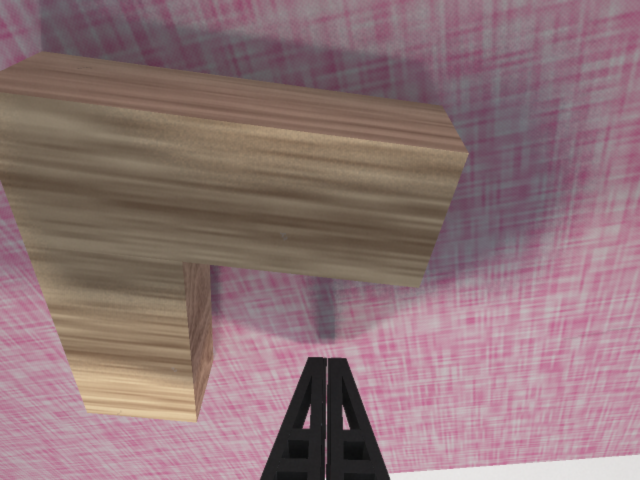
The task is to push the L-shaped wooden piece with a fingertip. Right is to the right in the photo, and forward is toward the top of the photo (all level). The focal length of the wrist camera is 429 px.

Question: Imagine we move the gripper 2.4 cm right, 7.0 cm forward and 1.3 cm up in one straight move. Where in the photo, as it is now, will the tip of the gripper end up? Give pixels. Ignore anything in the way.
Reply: [493, 151]

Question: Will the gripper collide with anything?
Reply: Yes.
